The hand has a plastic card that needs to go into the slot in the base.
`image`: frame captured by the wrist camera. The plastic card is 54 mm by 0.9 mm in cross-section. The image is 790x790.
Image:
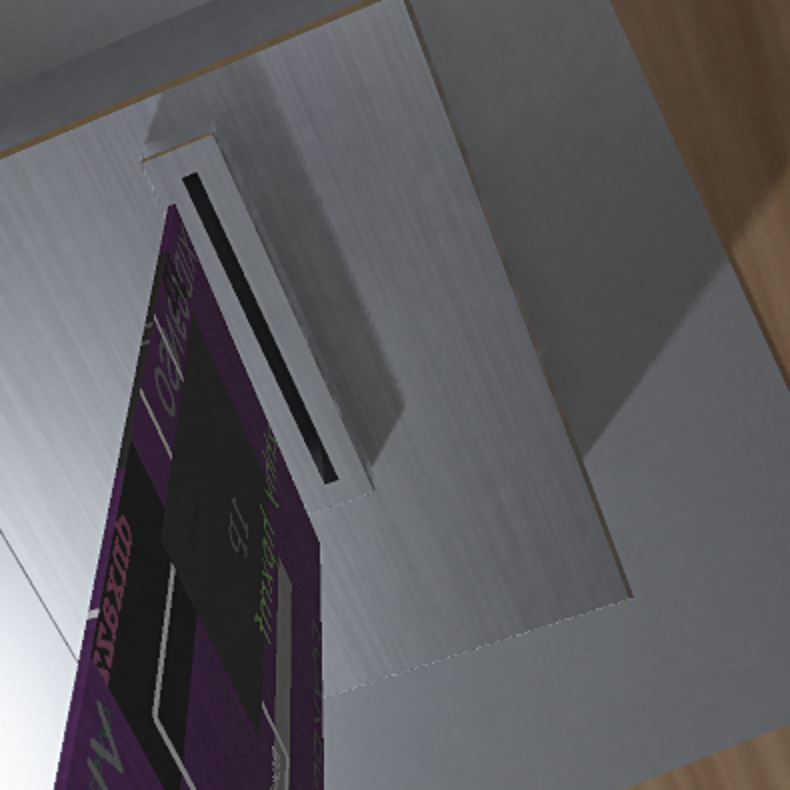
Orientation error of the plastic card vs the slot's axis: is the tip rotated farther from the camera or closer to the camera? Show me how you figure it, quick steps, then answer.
If it were straight, the plastic card would be seen about 29° from end-on
It's seen about 34° from end-on
Its rear end leans 34 - 29 = 5° farther from the camera, so its tip points closer to the camera
Final answer: closer
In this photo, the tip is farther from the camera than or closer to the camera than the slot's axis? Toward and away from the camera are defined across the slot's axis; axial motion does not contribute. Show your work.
Tip at (249, 385), slot at (264, 336)
Gap along the axis ≈ 29.3 mm
Pushed straight in, it lands at (247, 288)
Its miss has a component of 48.6 px closer to the camera
Scale that way ≈ 6.09 px/mm
Offset = 48.6 / 6.09 = 8.0 mm
Final answer: closer
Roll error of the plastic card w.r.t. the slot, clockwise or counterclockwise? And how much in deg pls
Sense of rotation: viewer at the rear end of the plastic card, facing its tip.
3° clockwise
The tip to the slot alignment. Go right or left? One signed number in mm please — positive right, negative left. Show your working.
Tip at (249, 385), slot at (264, 336)
Gap along the axis ≈ 29.3 mm
Pushed straight in, it lands at (247, 288)
Its miss has a component of 15.3 px left
Scale that way ≈ 6.77 px/mm
Offset = 15.3 / 6.77 = 2.3 mm
Final answer: 2.3
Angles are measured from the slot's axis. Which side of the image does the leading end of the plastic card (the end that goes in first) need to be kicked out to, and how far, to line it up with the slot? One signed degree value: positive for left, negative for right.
3°
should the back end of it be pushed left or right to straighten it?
right
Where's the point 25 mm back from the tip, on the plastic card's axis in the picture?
(241, 510)
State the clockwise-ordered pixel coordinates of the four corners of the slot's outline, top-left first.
(181, 178), (197, 171), (339, 479), (324, 484)
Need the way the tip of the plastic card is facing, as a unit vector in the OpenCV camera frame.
[0.06, -0.48, 0.88]
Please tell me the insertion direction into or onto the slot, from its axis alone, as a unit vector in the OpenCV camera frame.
[0.02, -0.41, 0.91]
